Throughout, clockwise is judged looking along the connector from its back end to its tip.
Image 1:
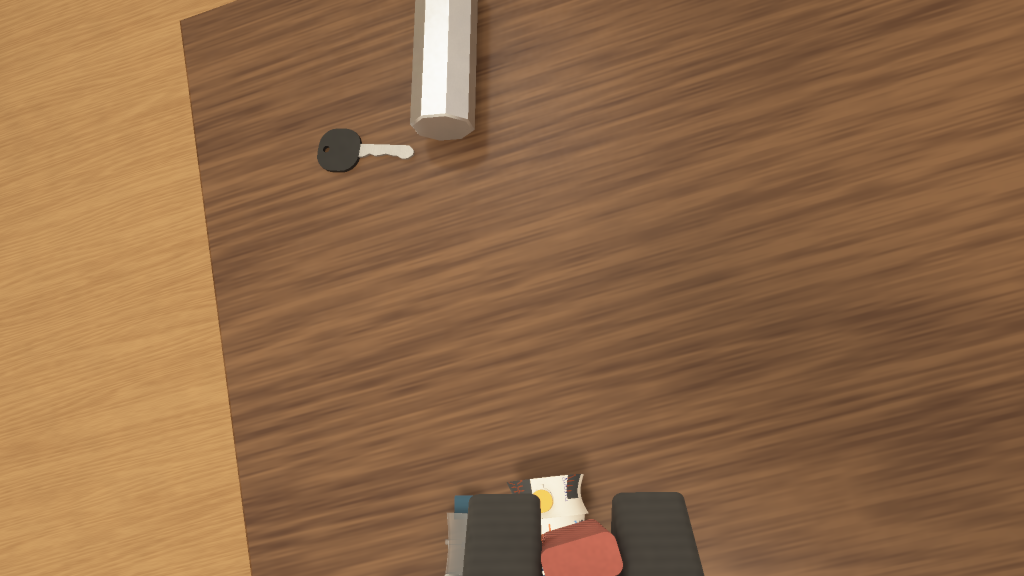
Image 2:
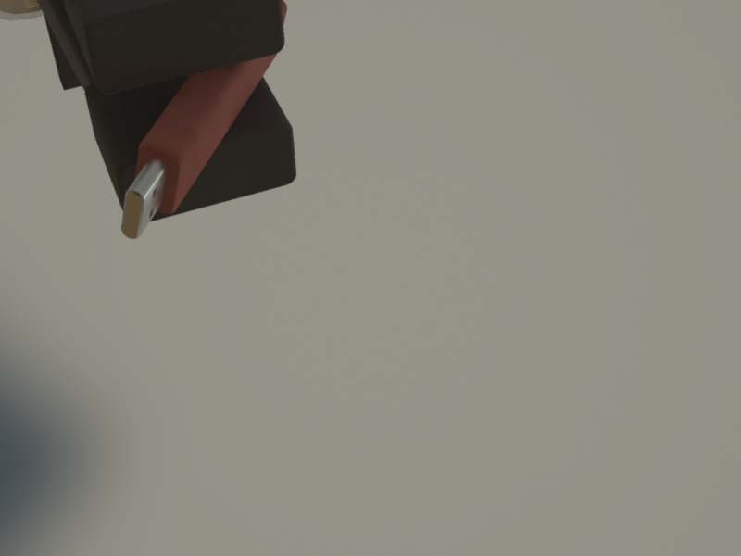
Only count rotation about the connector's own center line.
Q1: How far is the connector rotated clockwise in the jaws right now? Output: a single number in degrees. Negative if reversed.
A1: -15
